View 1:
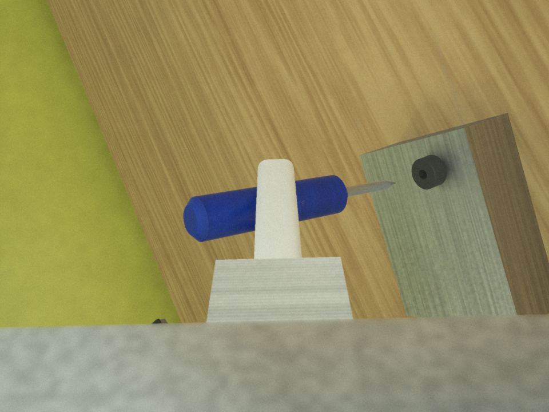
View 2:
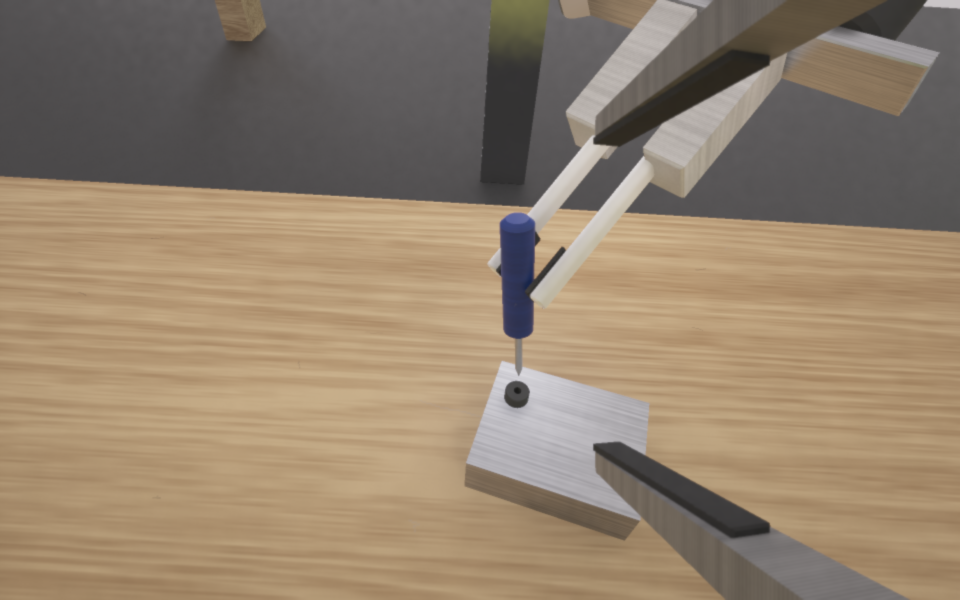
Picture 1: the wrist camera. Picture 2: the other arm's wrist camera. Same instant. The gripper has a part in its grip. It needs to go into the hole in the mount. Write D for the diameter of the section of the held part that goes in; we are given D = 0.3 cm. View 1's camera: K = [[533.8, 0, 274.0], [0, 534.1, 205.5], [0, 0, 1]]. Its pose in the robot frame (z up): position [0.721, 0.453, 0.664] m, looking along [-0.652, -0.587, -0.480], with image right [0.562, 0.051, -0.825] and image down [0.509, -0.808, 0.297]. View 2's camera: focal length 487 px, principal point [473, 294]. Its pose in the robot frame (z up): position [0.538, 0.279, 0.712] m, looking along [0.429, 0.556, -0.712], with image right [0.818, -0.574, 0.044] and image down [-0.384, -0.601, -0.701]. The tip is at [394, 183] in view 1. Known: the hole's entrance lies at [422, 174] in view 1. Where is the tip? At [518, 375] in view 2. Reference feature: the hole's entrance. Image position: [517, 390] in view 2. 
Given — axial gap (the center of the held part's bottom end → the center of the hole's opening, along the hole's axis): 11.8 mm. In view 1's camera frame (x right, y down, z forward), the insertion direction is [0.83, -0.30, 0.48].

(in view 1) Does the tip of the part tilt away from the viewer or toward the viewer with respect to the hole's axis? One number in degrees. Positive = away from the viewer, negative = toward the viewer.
6.2
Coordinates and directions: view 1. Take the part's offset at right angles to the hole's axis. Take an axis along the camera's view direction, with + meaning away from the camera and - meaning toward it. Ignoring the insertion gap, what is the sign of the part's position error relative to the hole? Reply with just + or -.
+
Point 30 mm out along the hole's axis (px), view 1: [355, 200]
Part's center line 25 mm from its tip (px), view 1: [337, 193]
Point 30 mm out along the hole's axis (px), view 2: [526, 347]
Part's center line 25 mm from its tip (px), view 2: [518, 331]
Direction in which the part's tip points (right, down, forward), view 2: [0.06, 0.79, 0.61]
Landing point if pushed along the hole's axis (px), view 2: [515, 391]
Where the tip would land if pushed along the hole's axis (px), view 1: [420, 173]
